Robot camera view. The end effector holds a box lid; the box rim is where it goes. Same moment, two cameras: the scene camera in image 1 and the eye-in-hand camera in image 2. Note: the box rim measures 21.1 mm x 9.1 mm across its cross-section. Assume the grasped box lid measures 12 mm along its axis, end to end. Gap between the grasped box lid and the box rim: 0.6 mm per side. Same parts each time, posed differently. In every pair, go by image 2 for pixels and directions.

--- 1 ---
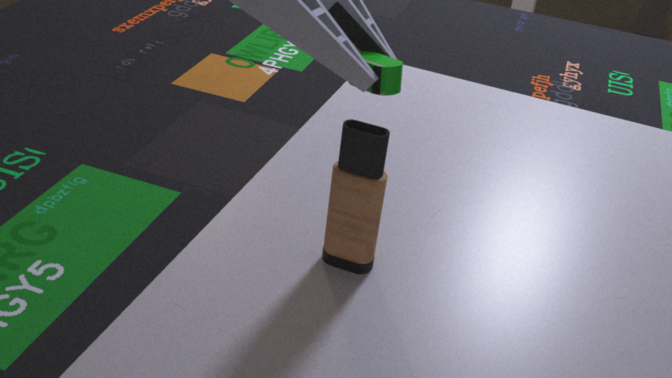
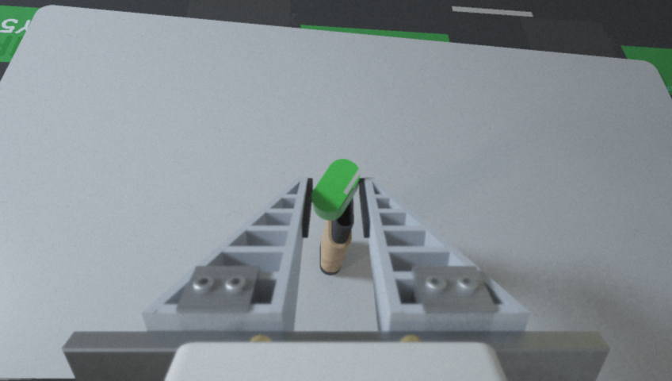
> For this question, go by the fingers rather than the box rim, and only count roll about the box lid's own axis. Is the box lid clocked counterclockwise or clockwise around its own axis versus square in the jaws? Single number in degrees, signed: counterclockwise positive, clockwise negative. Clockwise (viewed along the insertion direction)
-31
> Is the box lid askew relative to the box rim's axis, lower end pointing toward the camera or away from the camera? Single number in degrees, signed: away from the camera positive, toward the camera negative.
8
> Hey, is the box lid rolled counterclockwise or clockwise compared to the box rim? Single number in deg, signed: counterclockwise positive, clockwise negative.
-31
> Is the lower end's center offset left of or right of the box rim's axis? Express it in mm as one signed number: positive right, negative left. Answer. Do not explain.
-5.9
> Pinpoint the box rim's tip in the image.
[344, 209]
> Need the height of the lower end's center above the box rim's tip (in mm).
17.0 mm

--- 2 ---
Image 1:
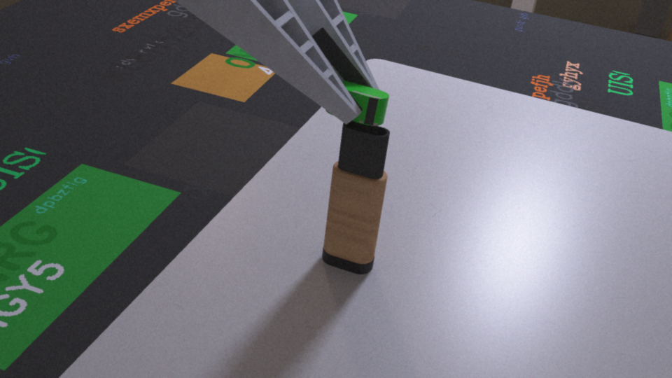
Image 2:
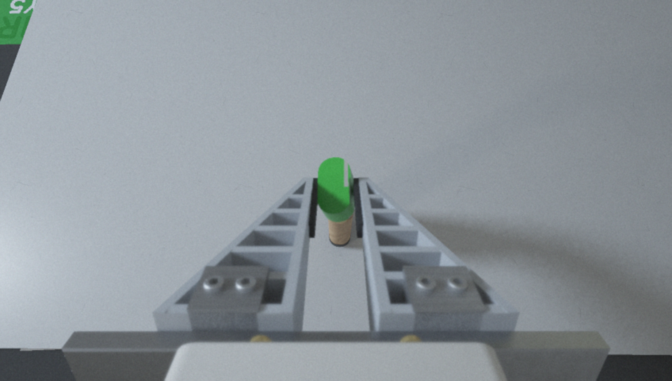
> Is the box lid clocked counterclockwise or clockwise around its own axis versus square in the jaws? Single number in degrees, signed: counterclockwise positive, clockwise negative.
0
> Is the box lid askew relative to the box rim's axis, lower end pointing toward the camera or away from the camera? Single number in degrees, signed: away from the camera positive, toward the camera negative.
0
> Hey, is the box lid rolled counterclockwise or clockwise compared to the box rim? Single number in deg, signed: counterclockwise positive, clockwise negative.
0
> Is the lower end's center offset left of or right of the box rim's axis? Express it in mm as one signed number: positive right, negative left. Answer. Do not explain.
-0.9
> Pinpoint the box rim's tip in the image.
[340, 184]
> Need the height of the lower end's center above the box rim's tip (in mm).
3.5 mm
